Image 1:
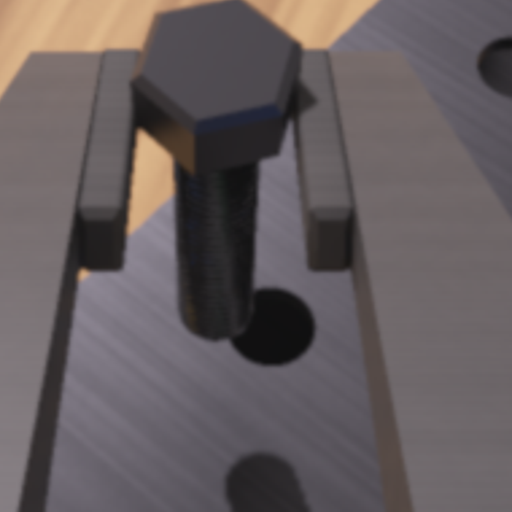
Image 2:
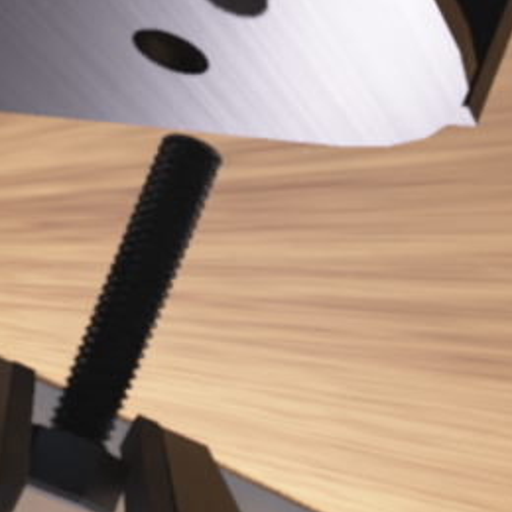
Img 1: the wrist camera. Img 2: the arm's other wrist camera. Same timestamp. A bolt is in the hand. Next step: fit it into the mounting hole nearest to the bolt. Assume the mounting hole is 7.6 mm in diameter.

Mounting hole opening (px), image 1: (270, 326)
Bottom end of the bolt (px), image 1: (215, 309)
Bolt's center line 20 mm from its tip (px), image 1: (216, 173)
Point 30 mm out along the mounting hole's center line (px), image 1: (284, 112)
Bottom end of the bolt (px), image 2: (192, 149)
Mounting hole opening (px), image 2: (170, 52)
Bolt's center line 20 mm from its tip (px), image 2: (109, 356)
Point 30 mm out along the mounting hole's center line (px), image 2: (46, 357)
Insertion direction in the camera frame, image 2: [0.37, -0.93, 0.06]
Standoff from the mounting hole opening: 8 mm
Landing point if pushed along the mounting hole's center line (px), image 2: (226, 64)
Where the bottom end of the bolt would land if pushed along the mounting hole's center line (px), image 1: (215, 358)

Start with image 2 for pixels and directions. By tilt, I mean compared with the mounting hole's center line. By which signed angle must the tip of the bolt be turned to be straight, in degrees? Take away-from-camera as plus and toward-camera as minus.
-2°

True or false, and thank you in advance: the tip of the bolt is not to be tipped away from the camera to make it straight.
True

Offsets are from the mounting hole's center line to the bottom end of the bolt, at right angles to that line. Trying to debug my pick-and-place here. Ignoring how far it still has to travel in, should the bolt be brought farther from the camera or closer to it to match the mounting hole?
Farther

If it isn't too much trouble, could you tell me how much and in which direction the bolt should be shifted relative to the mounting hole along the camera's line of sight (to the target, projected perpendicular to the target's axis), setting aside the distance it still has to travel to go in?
2 mm away from the camera

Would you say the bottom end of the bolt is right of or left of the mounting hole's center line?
Right

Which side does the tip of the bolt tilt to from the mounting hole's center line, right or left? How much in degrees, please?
0°

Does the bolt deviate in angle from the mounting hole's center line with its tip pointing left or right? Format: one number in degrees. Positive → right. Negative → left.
0
